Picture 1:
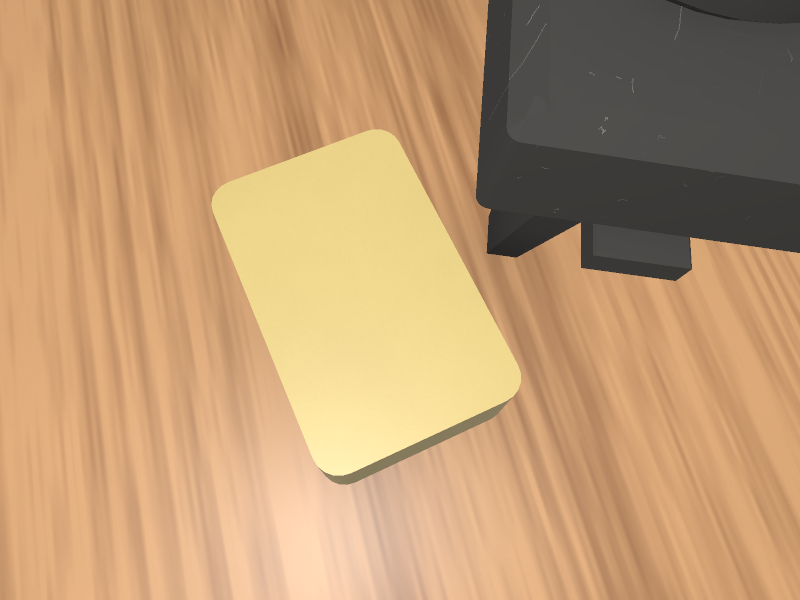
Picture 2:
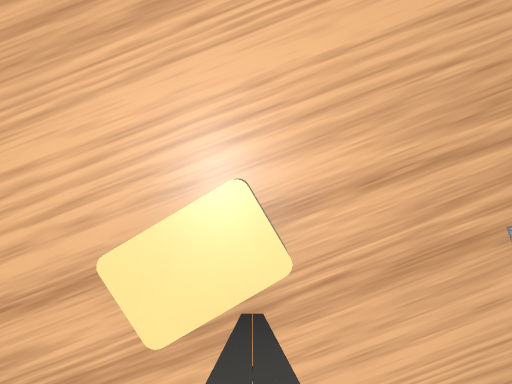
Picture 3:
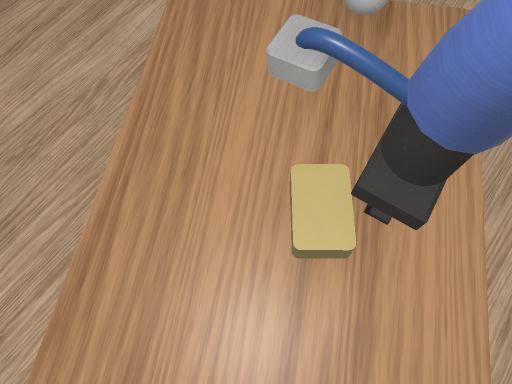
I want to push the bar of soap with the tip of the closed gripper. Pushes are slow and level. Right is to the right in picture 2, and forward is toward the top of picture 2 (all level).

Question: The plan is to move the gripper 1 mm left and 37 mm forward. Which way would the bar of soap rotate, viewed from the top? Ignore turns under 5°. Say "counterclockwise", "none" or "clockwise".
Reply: counterclockwise

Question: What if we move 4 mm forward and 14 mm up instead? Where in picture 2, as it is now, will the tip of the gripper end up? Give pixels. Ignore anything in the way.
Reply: [252, 325]
